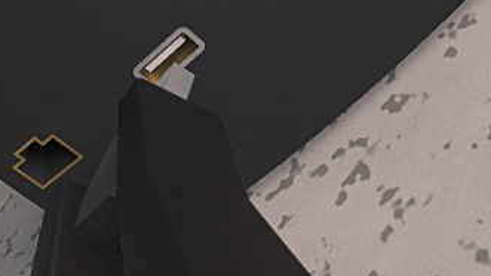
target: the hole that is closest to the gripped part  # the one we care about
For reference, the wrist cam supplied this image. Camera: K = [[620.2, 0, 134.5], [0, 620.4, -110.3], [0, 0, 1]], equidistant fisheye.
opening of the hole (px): [168, 59]
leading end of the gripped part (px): [167, 88]
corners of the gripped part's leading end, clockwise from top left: [174, 60], [196, 74], [160, 113], [140, 100]
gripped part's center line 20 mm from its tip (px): [136, 164]
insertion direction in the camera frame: [0.00, -0.25, 0.97]
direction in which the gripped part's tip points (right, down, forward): [0.28, -0.34, 0.90]
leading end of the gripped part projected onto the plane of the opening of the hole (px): [165, 61]

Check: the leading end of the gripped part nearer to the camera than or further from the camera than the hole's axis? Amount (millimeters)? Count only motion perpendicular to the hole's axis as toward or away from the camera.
0 mm

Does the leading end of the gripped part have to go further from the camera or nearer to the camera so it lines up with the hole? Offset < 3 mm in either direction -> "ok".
ok

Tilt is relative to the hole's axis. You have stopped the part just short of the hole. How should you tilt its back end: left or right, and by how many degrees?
Right, 16.9°

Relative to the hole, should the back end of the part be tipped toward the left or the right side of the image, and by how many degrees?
Toward the right side, 16.9 degrees

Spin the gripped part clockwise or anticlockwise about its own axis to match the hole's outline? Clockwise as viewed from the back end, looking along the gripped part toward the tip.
clockwise

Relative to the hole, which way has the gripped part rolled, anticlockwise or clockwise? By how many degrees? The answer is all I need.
12.3° anticlockwise

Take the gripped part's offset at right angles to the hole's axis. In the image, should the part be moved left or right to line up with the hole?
Right

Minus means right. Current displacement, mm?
1 mm

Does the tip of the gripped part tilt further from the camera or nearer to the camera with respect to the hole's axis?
nearer

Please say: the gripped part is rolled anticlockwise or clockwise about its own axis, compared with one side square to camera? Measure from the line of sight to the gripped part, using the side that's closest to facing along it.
clockwise
